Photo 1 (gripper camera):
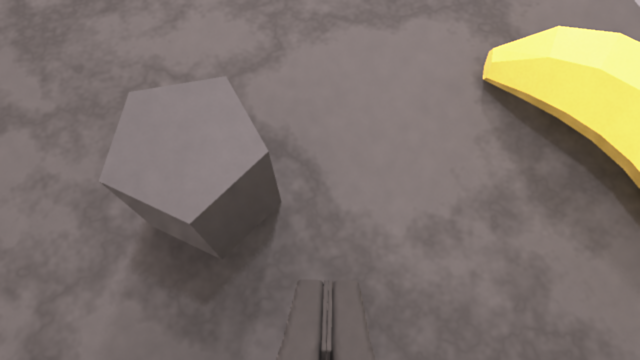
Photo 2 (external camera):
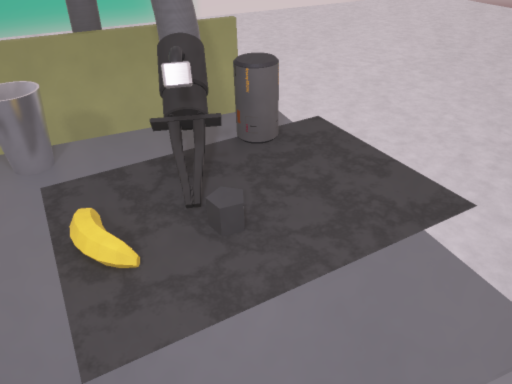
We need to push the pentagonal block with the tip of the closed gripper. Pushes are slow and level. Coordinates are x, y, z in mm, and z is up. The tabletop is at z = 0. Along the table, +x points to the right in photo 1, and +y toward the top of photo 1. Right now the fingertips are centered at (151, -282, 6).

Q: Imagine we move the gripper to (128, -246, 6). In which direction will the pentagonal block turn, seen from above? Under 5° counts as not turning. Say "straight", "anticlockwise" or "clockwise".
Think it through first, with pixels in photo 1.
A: The push goes from (327, 298) to (254, 183).
In photo 1, it goes mostly up.
The center of mass is at (201, 171). Projected to the push's height, it's at (210, 187).
The push's line passes right of the center of mass.
Pushing up, right of the center of mass, turns it counterclockwise.
Answer: anticlockwise

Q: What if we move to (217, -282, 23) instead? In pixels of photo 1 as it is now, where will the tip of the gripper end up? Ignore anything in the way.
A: (587, 287)
